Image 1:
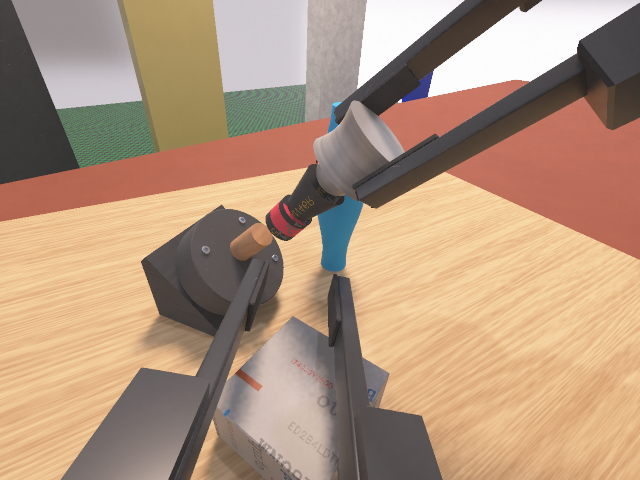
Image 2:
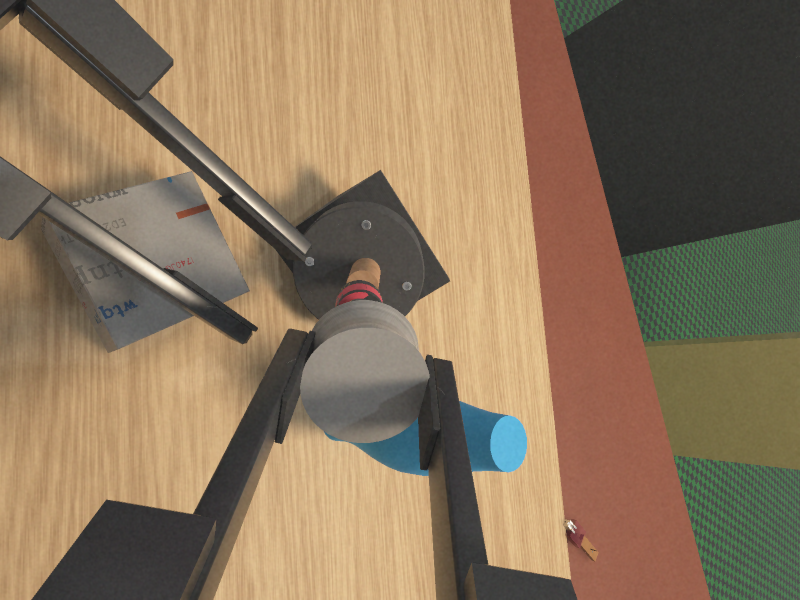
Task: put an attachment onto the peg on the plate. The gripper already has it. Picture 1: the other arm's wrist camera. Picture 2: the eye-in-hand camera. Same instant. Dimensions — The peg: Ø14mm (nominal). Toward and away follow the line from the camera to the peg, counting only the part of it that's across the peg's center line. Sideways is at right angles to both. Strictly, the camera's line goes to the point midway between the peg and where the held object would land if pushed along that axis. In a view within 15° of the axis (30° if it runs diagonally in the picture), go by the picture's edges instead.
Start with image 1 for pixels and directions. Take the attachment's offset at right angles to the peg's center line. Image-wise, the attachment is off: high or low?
Low
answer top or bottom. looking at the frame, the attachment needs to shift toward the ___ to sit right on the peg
top
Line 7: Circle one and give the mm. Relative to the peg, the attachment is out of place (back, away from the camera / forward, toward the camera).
Back, away from the camera, 2.5 mm
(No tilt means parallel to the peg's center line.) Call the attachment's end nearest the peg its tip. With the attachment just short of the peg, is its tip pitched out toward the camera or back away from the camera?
Out toward the camera
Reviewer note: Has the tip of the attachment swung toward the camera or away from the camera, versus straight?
The tip has swung 2.9° toward the camera.
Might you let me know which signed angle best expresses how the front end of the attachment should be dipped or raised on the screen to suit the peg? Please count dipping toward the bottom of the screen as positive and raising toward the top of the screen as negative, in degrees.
-5.1°
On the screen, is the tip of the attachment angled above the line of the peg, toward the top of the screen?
No
